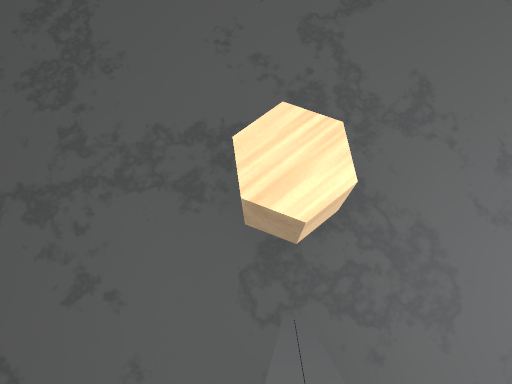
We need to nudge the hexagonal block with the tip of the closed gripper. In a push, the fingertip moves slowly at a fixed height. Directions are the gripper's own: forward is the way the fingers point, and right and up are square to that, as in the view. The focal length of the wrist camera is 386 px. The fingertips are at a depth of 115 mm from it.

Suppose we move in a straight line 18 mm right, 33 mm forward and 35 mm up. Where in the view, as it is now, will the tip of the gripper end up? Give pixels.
(339, 177)

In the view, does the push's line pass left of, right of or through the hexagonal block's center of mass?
Right of it

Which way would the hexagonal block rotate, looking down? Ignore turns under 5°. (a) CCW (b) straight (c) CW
a
